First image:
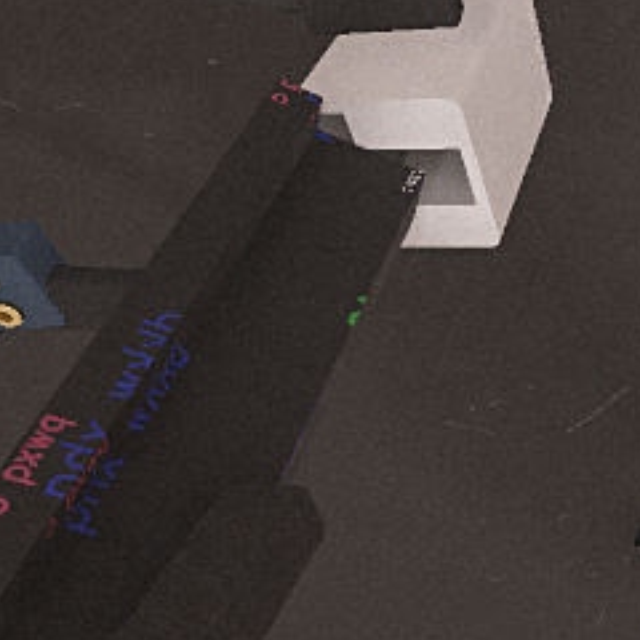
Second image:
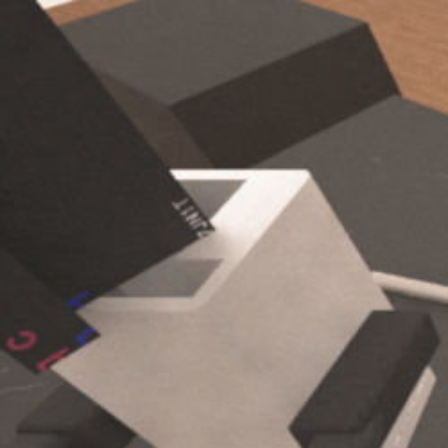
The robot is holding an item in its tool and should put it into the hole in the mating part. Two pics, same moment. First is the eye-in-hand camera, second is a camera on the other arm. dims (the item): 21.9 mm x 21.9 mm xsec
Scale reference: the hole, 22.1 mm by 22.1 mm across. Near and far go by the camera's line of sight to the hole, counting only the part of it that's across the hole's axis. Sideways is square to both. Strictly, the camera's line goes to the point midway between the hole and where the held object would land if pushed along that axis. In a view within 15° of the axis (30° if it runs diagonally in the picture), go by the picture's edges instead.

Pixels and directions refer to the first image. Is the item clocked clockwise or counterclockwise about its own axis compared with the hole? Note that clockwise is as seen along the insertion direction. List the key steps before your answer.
Across its leading end, its midline runs from [273, 138] to [419, 196]
Matched to the hole, that would run from [279, 167] to [417, 168]
So it's rolled about 29° clockwise
Answer: Clockwise
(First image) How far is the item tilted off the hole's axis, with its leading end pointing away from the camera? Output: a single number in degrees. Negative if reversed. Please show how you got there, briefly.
If it were straight, the item would be seen about 40° from end-on
It's seen about 42° from end-on
Its rear end leans 42 - 40 = 2° away from the camera, so its leading end points toward the camera
Answer: -2
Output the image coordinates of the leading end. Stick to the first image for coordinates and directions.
[348, 168]
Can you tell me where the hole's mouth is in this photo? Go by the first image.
[399, 178]
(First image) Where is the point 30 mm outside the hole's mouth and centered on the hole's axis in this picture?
[335, 300]
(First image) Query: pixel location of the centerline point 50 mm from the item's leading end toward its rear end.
[212, 407]
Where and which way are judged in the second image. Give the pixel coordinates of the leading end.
[96, 269]
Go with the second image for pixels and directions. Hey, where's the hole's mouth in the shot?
[158, 232]
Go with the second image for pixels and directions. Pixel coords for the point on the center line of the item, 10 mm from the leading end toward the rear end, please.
[27, 202]
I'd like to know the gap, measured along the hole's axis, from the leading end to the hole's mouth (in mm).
0.6 mm
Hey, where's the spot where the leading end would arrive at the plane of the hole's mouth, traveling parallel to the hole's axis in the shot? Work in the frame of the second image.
[99, 272]
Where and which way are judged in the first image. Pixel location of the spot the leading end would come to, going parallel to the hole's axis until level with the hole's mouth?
[349, 166]
